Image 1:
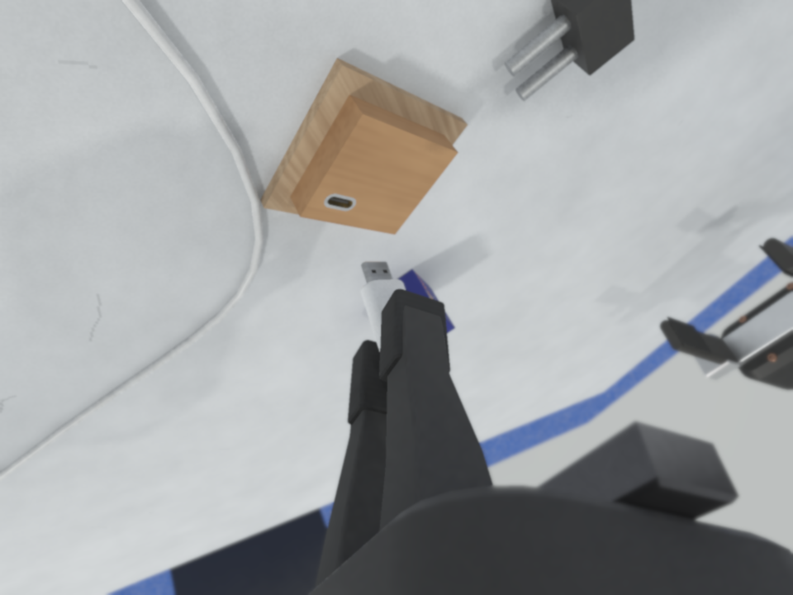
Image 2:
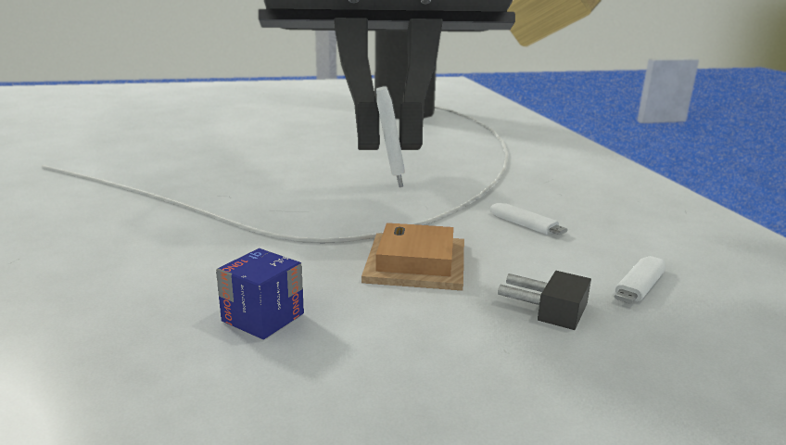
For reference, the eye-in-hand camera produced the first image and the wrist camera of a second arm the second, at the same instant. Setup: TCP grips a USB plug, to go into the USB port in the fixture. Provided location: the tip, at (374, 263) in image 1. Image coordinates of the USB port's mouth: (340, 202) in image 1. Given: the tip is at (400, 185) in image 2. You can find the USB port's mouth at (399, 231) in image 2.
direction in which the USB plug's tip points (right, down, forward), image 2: [0.19, 0.91, 0.37]

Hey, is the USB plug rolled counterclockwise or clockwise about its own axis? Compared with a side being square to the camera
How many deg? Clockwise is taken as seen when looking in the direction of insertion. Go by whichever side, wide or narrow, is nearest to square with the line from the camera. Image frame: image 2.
Unclear from this view: probably between 17 degrees clockwise and 12 degrees counterclockwise. A closer look or another angle would help.
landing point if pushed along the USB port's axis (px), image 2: (399, 231)

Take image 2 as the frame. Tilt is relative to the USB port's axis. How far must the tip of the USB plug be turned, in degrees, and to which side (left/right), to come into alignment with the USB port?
12 degrees, left
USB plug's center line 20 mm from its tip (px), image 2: (393, 146)
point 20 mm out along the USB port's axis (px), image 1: (366, 250)
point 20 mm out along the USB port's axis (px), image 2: (400, 194)

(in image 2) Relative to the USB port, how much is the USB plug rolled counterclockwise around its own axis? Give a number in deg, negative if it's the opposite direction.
+11

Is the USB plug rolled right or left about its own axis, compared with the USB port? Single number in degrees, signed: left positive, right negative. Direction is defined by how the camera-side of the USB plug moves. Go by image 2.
-11
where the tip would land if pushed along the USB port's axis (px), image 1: (339, 202)
